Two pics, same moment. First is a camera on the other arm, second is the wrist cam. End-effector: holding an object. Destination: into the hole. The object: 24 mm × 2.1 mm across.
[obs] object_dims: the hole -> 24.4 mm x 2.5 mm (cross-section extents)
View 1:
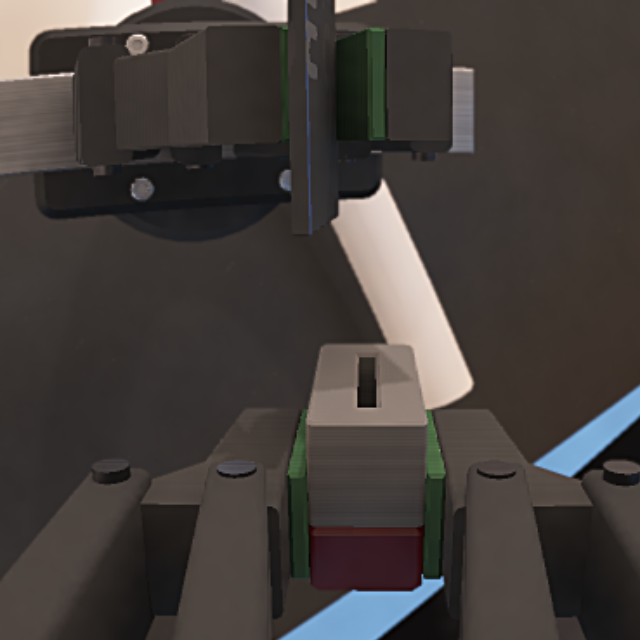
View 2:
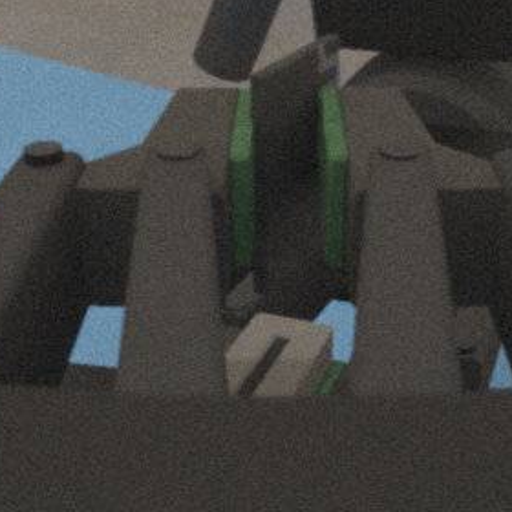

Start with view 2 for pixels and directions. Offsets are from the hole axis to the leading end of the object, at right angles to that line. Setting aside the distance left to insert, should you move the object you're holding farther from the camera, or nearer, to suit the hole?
Farther

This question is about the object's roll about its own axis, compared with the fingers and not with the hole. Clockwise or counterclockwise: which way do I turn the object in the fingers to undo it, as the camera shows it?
counterclockwise

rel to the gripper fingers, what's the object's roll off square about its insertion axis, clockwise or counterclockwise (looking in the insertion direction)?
clockwise

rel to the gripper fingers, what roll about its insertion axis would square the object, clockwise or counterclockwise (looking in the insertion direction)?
counterclockwise

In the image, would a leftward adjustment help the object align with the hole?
Yes

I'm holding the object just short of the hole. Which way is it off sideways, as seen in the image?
Right.

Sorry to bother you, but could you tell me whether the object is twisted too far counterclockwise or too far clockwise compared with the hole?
Clockwise
